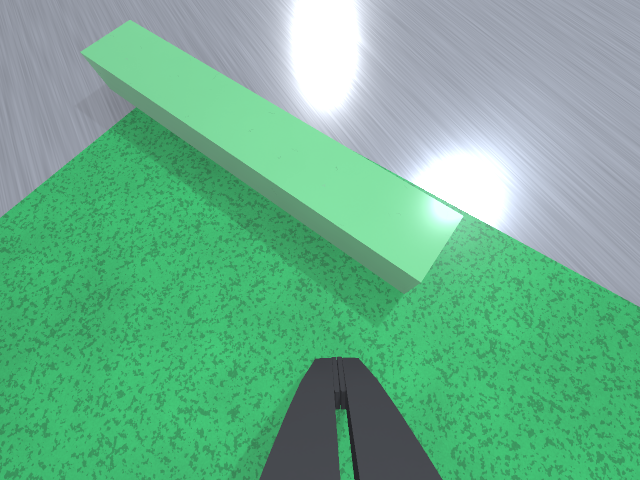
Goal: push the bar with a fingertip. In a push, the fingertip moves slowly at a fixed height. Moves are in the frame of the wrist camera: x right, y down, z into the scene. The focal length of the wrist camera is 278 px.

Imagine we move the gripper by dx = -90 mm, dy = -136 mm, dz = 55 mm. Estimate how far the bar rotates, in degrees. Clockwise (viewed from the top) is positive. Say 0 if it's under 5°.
8

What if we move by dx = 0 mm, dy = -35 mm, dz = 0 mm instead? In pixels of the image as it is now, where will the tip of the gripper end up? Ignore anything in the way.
(336, 279)
